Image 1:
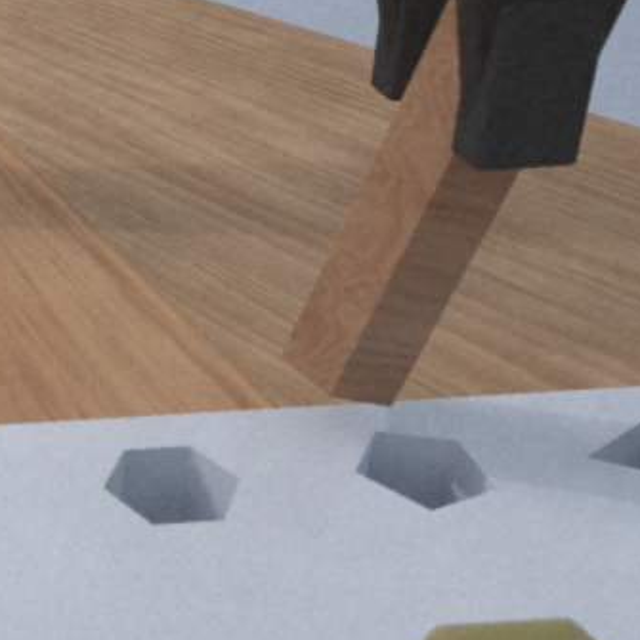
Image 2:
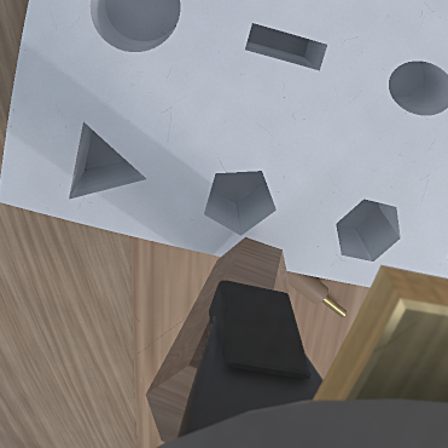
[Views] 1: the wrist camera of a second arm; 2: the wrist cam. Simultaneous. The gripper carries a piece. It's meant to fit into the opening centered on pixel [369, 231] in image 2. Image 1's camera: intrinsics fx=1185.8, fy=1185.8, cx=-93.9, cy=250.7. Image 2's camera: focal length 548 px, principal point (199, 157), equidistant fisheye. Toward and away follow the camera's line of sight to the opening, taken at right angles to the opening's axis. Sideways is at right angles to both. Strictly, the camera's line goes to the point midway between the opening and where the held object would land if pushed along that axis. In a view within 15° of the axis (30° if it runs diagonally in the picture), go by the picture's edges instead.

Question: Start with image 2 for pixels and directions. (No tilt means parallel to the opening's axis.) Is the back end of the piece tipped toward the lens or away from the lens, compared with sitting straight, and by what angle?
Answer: Toward the lens, 12°
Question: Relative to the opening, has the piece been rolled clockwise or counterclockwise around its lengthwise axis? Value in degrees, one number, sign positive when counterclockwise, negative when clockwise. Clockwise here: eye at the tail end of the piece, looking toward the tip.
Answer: -1
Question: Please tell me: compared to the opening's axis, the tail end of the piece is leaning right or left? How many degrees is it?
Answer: Left, 8°
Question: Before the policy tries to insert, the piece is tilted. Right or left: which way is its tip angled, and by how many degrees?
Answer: Right, 8 degrees
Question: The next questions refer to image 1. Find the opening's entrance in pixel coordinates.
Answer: (171, 483)
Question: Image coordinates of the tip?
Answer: (340, 367)
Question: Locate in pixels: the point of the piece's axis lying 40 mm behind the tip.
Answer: (433, 183)
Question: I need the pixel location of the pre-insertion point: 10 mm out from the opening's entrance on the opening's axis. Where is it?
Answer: (175, 437)
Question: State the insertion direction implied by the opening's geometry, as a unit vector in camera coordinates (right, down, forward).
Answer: [0.03, 0.89, 0.45]
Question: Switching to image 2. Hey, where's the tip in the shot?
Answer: (253, 272)
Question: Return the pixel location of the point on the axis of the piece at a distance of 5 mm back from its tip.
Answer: (251, 279)
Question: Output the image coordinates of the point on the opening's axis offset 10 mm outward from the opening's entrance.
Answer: (377, 245)
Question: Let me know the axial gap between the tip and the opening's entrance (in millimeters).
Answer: 10.3 mm
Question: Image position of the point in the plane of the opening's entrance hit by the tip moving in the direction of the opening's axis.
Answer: (250, 256)
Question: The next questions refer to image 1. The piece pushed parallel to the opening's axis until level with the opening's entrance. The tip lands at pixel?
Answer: (332, 412)
